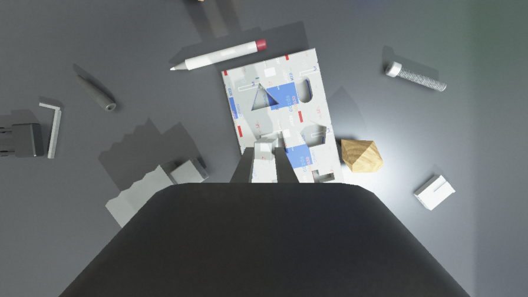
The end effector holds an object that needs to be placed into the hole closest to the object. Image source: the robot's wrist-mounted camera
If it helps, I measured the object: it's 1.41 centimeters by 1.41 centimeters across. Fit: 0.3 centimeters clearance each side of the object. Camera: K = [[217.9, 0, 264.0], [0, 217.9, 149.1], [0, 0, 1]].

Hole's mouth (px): (273, 144)
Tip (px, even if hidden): (270, 145)
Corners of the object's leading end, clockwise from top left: (263, 137), (277, 138), (277, 152), (263, 151)
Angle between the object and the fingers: 15 deg
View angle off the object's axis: 16 deg
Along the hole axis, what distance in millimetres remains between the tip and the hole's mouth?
Unclear when looking along the axis: roughly 0 to 9 mm. A look from the side would settle it.
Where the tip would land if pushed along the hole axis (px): (270, 145)
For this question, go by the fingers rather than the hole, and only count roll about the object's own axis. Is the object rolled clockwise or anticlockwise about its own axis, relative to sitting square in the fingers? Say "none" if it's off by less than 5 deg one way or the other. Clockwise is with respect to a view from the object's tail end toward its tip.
none
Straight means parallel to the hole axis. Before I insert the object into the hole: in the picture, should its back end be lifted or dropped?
Lifted
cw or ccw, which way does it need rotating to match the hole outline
ccw
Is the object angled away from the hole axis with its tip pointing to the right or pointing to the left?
Right
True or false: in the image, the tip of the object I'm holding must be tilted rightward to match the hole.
False
